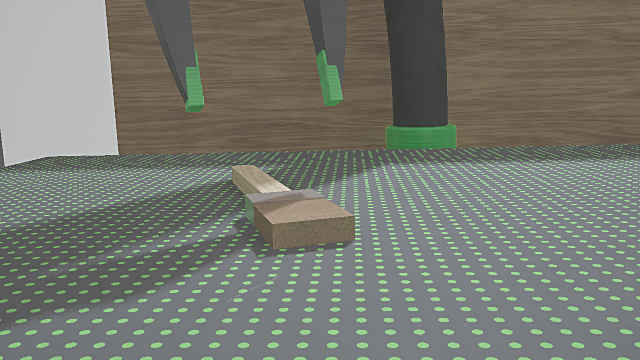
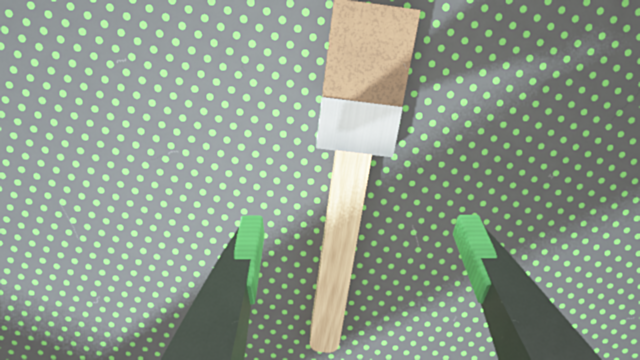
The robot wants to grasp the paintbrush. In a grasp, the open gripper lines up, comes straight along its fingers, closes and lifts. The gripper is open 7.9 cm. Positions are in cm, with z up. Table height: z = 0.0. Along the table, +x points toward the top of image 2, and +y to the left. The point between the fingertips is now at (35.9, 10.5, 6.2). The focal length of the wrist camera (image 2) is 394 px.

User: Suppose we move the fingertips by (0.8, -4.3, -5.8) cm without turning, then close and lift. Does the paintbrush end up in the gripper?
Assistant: No
